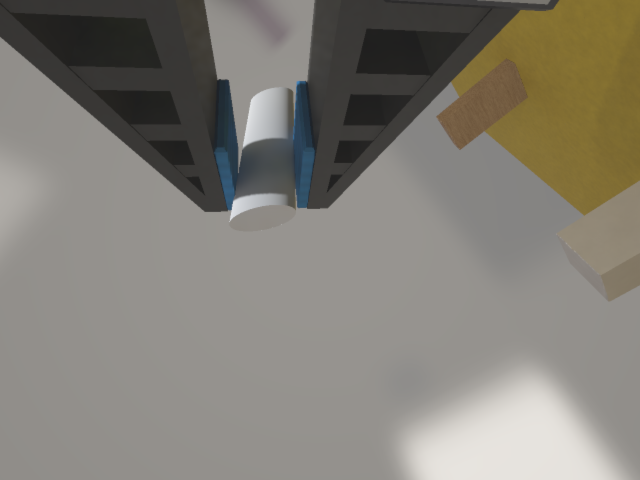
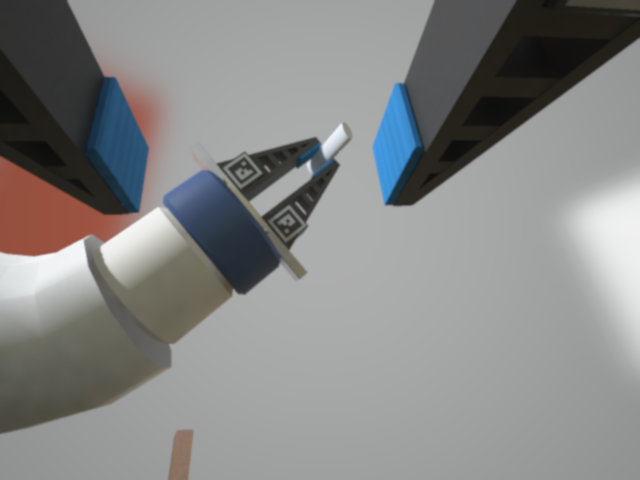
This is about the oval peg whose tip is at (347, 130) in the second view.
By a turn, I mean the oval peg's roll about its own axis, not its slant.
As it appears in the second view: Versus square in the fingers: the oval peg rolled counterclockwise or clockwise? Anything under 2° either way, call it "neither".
clockwise
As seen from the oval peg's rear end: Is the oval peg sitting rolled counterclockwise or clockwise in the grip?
counterclockwise
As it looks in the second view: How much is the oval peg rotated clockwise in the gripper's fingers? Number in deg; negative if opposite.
18
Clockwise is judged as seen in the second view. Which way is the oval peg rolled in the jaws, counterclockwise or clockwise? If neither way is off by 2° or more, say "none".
clockwise
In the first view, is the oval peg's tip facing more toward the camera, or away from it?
away
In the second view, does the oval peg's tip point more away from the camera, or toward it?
toward
